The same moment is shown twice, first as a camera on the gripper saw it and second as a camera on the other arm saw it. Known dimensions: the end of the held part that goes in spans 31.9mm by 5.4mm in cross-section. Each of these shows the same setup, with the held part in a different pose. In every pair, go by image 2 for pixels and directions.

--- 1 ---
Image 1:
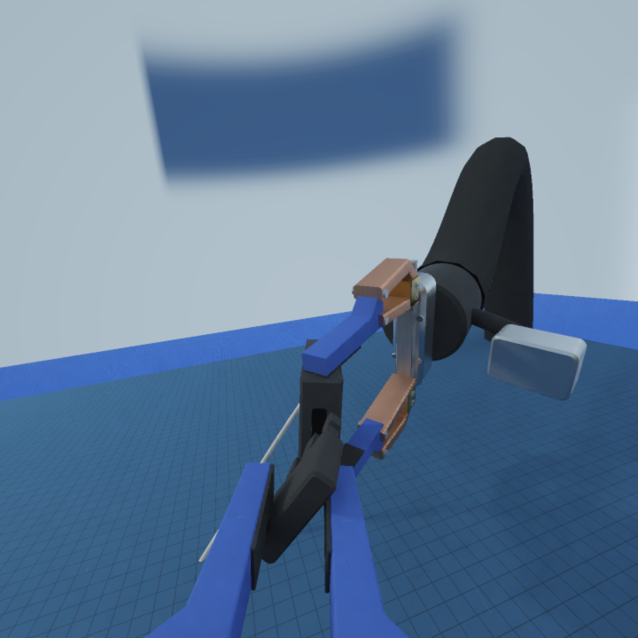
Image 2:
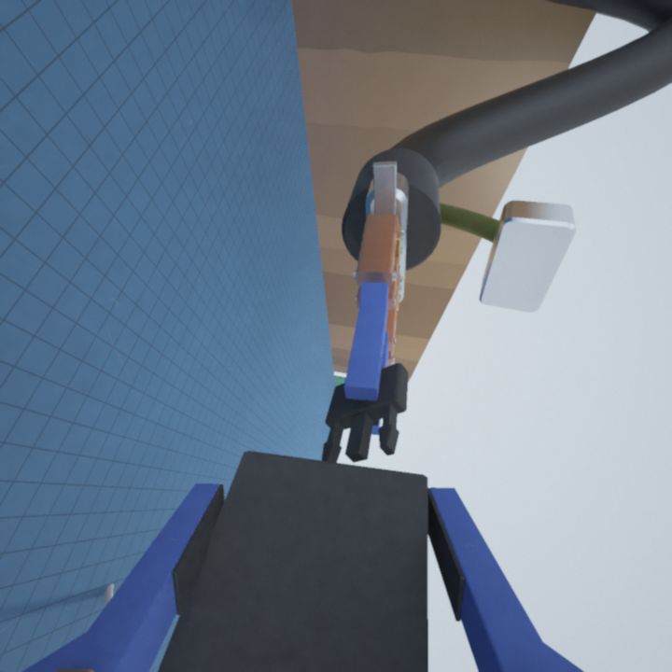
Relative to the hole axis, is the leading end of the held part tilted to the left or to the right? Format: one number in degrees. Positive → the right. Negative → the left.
-2
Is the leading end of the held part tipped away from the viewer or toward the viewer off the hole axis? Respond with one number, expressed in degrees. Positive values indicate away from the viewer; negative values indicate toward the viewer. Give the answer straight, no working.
-10
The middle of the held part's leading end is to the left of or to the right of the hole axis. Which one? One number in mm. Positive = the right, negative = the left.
+5.2
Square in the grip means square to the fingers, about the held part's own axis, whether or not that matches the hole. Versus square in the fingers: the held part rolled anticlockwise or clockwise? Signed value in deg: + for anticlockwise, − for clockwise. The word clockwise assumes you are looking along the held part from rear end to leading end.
-31
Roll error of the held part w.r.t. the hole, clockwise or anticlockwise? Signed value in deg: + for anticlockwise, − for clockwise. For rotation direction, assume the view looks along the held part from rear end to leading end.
-31

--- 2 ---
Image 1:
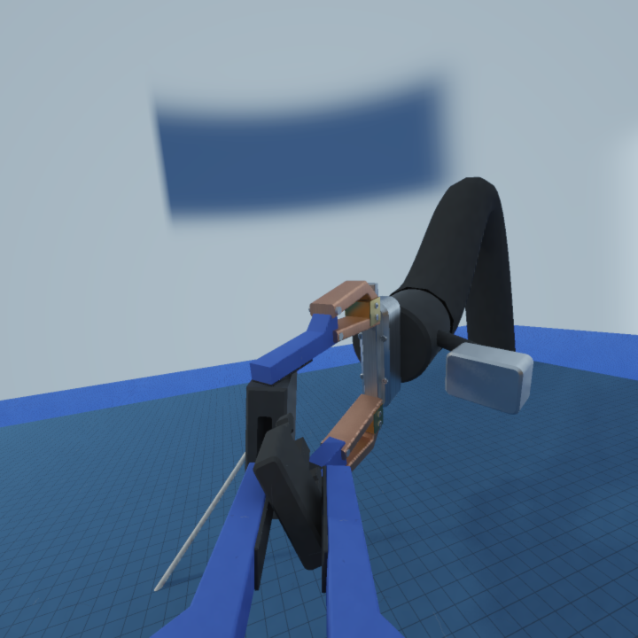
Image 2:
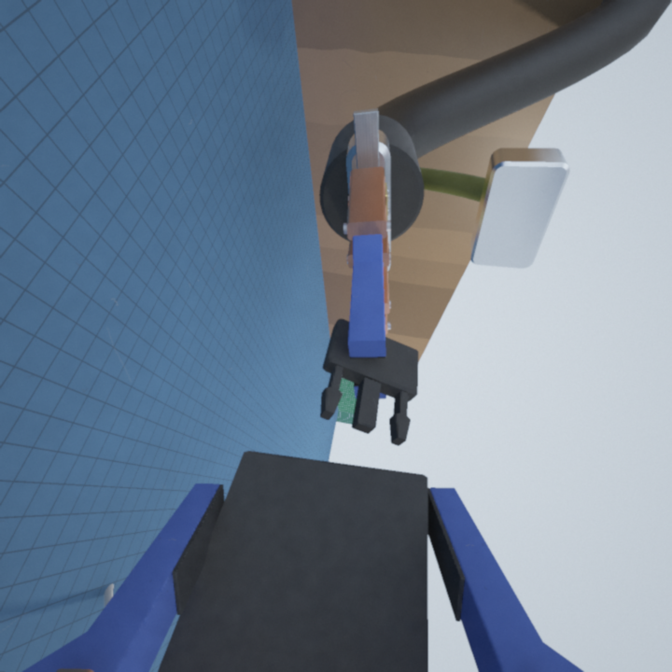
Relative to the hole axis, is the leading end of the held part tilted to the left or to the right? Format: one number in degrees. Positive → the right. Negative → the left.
0
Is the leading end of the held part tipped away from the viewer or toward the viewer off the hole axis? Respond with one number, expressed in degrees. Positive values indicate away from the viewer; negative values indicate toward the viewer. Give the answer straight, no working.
0
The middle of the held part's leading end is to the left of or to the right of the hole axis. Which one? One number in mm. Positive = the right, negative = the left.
+5.8
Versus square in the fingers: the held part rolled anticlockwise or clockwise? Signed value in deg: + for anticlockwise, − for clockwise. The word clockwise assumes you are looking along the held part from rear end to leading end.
+28
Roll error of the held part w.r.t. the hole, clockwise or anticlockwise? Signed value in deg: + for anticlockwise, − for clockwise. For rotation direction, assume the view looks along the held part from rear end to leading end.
+28
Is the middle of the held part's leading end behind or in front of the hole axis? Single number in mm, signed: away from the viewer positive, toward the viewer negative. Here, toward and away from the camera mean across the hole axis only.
-17.4

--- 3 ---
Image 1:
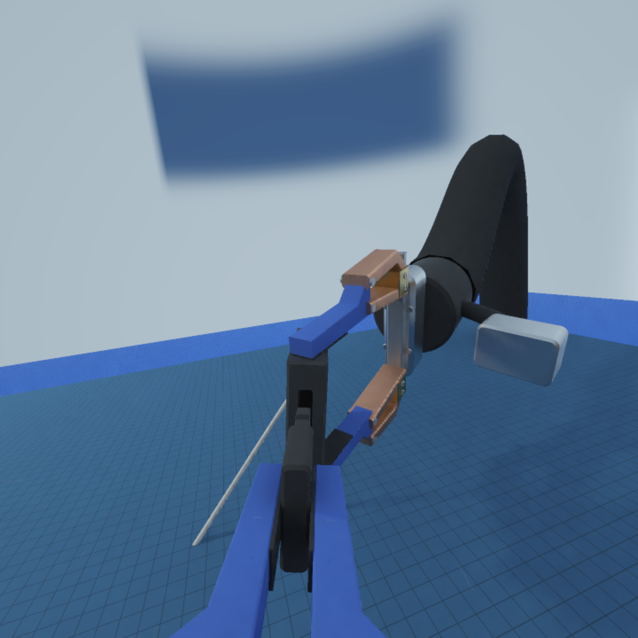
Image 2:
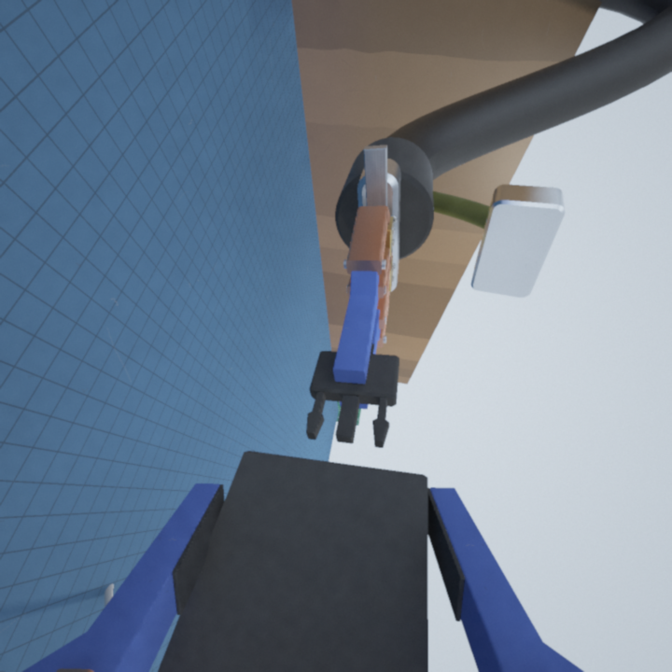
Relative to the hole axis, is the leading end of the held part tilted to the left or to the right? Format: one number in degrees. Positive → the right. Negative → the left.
0
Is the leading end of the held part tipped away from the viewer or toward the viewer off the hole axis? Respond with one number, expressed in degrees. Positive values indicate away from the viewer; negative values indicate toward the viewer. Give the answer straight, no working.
0
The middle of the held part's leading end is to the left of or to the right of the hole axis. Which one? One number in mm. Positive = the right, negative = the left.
0.0
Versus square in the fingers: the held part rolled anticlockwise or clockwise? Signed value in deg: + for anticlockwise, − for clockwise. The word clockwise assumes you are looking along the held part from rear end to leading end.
0
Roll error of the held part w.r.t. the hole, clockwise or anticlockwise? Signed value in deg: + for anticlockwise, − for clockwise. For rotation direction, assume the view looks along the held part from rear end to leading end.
0
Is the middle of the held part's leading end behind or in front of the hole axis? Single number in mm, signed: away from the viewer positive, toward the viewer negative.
0.0

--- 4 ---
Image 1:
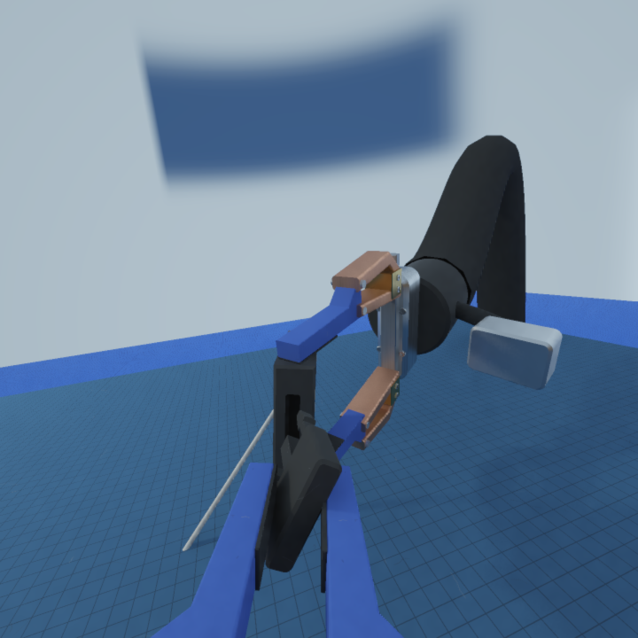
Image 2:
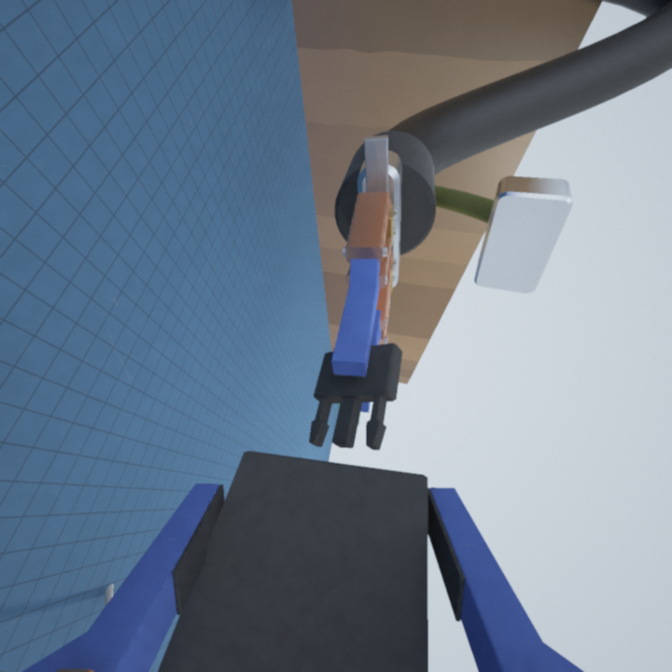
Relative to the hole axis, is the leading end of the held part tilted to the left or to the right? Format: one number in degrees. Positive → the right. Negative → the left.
-1
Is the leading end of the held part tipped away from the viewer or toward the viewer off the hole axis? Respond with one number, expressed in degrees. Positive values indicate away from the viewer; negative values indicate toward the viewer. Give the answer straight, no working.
+12
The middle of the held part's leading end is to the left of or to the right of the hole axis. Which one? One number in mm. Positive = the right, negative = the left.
-0.3
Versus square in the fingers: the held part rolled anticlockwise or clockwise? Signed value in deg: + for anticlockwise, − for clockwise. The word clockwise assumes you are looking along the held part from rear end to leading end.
-25
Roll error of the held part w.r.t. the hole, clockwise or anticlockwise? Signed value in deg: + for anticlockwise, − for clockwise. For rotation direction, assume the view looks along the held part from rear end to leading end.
-25
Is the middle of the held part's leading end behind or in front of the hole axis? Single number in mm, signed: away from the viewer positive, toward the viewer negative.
+0.1

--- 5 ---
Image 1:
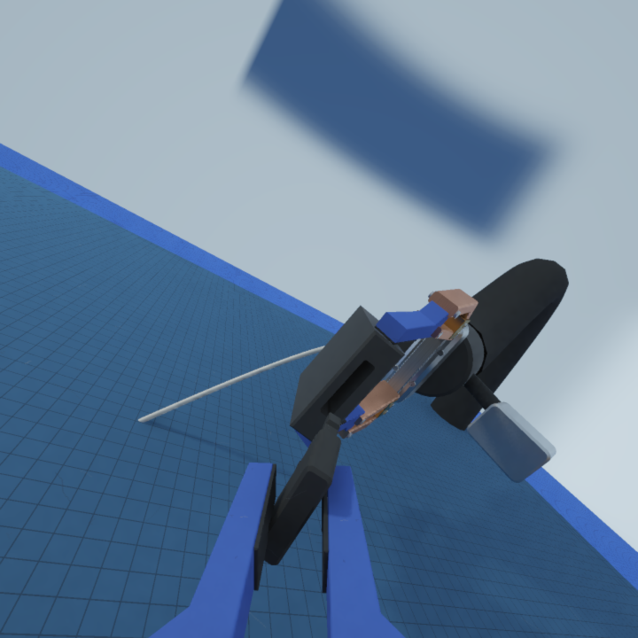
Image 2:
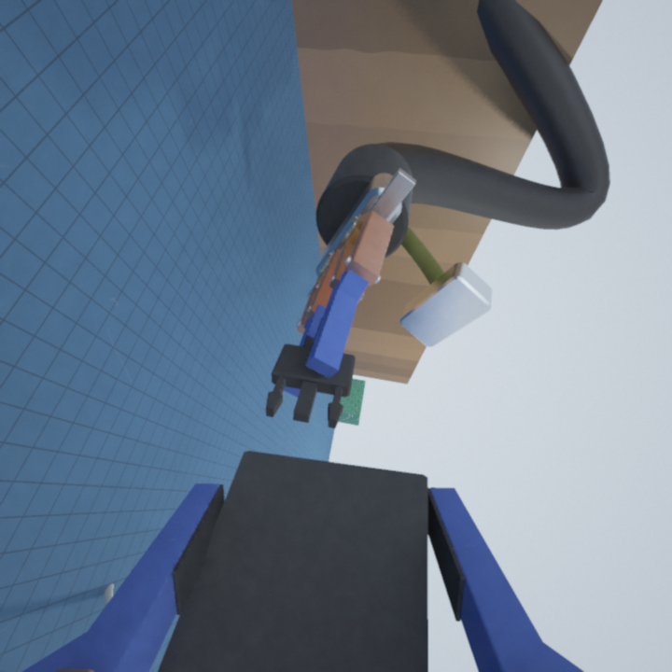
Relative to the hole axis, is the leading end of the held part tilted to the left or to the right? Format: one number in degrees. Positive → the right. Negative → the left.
+1
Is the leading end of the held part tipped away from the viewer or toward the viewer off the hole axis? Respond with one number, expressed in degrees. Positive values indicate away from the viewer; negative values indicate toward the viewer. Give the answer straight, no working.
-11
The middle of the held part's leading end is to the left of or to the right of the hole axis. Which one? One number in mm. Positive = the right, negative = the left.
-18.1
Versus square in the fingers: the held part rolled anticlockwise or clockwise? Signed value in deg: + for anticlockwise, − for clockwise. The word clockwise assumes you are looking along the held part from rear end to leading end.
-27
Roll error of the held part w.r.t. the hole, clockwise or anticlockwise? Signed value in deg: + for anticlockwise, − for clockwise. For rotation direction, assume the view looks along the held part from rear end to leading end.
+11
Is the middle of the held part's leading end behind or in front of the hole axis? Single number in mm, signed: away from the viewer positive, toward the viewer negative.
+5.4
